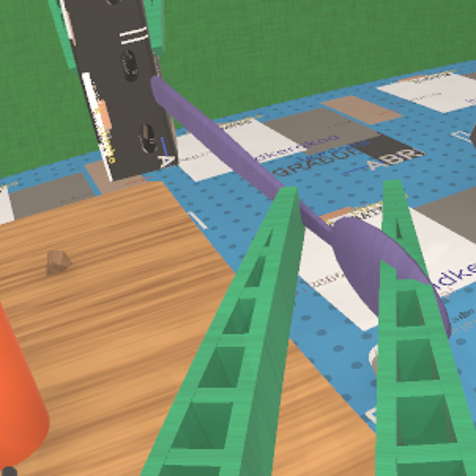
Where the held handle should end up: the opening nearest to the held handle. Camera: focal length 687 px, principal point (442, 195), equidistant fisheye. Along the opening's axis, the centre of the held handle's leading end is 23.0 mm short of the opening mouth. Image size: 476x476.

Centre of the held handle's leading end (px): (153, 85)
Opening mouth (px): (129, 66)
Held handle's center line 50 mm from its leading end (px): (206, 132)
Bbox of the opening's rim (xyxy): [119, 50, 138, 81]
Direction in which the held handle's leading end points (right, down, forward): [-0.67, -0.42, 0.62]
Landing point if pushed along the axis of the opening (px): (154, 66)
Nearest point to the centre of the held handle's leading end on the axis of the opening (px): (126, 85)
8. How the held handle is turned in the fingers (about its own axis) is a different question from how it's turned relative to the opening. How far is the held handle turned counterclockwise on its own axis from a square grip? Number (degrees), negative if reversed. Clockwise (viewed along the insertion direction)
-2
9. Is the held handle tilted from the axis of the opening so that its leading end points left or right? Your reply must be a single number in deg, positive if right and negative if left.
-20
